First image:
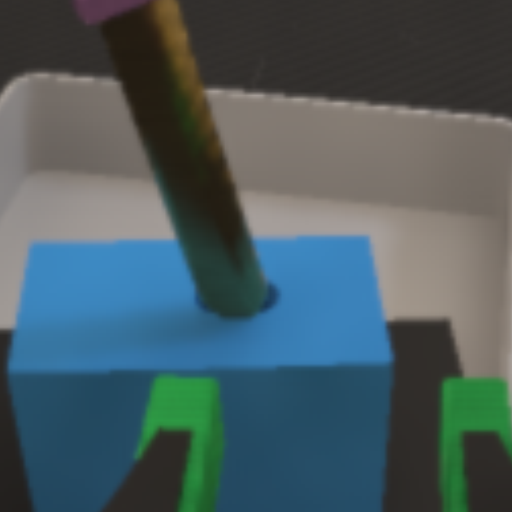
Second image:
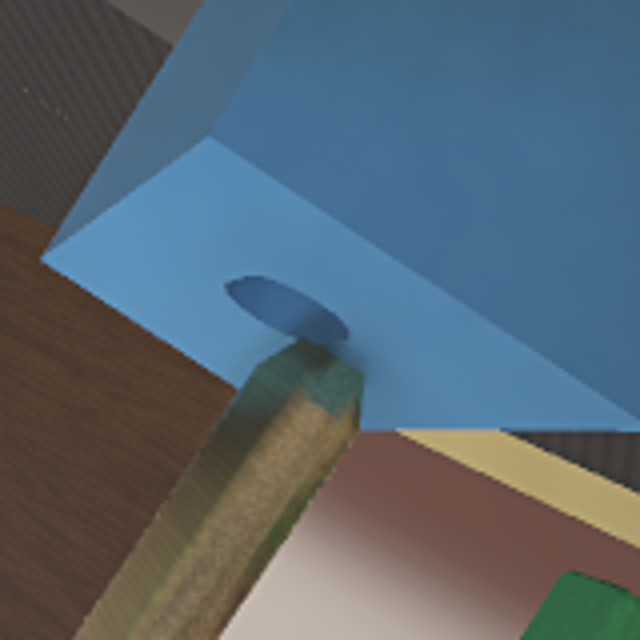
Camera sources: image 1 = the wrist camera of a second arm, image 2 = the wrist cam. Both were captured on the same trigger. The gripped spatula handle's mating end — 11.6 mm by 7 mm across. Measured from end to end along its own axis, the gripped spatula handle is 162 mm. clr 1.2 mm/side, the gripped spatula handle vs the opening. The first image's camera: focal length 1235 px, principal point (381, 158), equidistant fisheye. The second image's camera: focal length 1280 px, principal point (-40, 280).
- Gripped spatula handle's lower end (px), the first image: (240, 310)
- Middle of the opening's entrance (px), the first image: (237, 295)
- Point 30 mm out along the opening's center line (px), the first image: (234, 139)
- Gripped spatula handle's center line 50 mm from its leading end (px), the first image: (147, 43)
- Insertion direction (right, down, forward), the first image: [-0.05, 0.84, 0.53]
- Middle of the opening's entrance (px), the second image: (285, 310)
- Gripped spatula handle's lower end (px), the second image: (334, 355)
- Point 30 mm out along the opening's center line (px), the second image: (91, 636)
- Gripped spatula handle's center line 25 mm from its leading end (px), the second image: (163, 610)
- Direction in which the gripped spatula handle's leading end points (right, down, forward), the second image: [0.53, -0.84, -0.09]
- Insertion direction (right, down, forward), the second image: [0.53, -0.83, 0.16]
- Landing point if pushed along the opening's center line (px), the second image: (340, 345)
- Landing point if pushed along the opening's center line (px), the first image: (240, 315)
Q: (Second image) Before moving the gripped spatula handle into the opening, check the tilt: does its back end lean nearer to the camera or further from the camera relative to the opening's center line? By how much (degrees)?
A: Further, 14 degrees
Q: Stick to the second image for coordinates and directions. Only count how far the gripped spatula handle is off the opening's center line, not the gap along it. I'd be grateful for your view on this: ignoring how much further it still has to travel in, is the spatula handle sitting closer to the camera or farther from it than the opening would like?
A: farther
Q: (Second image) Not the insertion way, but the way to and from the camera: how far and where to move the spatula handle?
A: 1.1 mm closer to the camera
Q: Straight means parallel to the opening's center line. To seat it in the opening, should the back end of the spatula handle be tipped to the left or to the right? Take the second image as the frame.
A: right
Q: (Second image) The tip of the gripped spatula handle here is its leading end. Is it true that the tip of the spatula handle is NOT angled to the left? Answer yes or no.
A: yes
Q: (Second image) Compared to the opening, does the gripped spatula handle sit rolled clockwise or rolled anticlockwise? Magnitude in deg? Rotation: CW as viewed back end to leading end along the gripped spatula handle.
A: Clockwise, 16 degrees
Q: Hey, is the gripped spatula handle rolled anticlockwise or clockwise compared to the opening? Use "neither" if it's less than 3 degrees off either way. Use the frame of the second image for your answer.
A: Clockwise
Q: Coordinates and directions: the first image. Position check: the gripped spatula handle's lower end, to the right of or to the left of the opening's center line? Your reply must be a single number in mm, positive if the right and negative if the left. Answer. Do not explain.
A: 0.5
